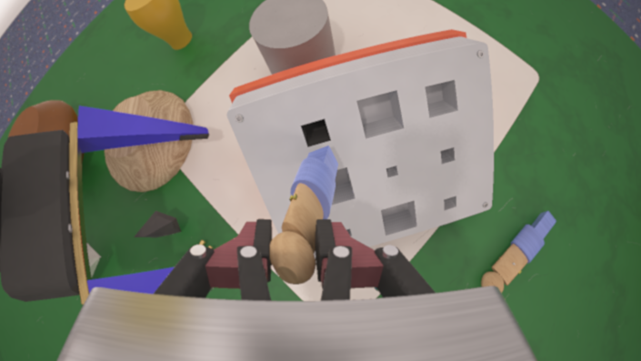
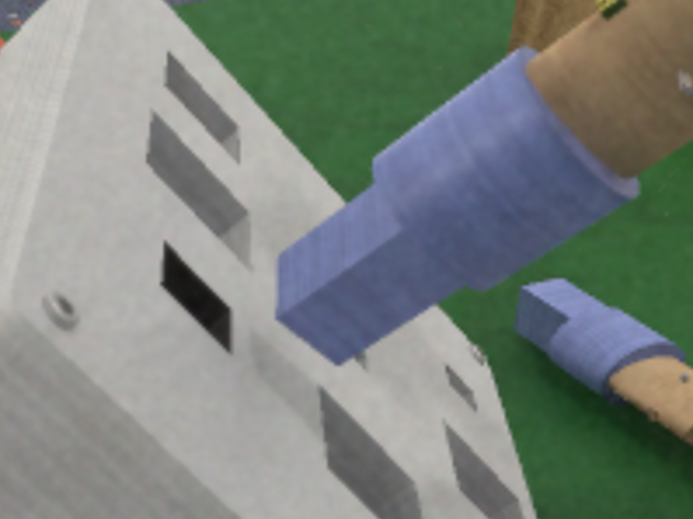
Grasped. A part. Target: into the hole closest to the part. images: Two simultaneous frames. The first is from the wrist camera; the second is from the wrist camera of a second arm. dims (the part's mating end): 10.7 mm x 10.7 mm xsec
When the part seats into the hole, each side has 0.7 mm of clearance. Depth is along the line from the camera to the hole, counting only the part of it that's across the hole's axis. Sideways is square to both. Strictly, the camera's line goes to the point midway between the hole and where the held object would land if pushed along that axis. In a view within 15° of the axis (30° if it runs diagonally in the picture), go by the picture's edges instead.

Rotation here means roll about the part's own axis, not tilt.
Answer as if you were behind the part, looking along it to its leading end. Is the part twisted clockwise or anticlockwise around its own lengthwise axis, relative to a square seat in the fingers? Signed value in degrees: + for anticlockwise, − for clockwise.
+29.8
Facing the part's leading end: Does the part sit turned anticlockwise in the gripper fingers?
no
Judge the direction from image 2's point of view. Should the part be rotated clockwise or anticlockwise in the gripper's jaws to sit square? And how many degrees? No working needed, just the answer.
clockwise, 29.8°
